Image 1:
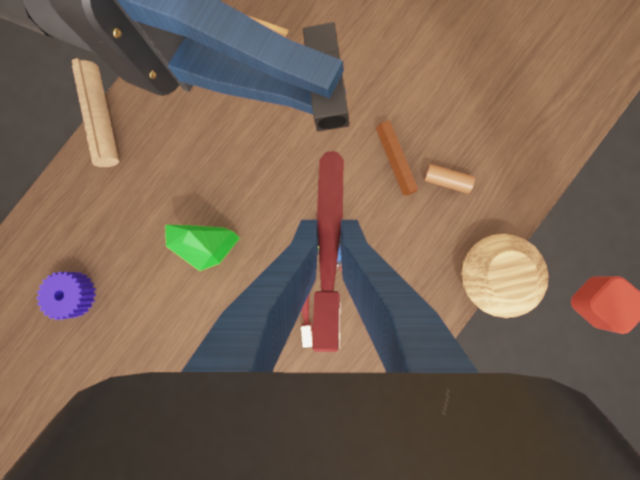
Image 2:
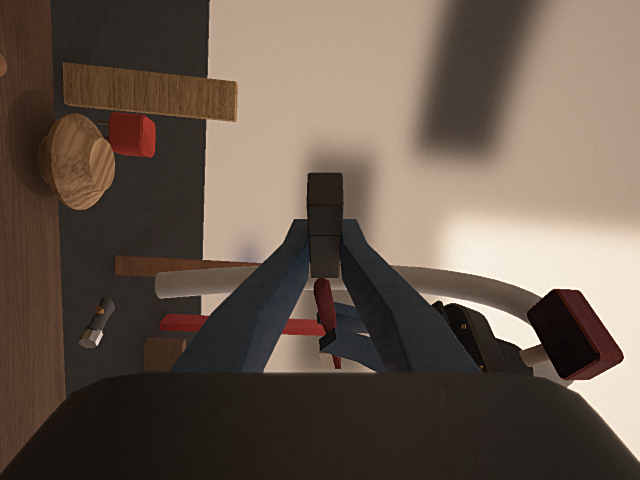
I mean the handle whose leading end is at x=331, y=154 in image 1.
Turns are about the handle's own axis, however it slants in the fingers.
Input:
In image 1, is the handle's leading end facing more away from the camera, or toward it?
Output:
away
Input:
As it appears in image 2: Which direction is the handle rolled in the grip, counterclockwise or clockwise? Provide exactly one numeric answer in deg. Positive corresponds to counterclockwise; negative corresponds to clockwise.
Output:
-9
